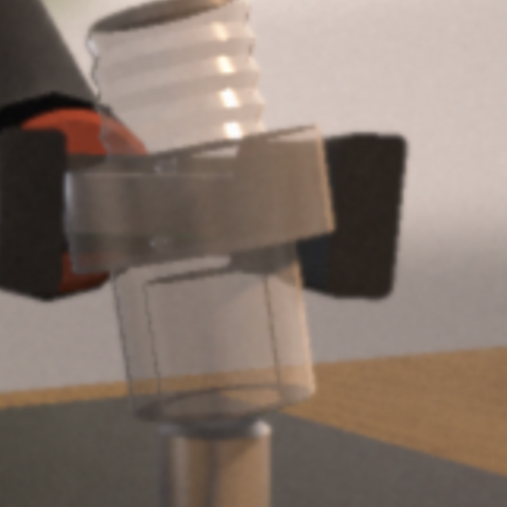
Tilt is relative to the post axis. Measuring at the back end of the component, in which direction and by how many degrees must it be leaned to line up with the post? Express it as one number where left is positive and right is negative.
-8°
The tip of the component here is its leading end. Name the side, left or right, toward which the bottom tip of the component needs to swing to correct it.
left
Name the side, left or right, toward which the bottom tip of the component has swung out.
right
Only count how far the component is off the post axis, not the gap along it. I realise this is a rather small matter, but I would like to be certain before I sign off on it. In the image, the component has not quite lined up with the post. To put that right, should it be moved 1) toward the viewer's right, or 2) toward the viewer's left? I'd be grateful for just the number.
2
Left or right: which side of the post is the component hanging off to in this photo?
right
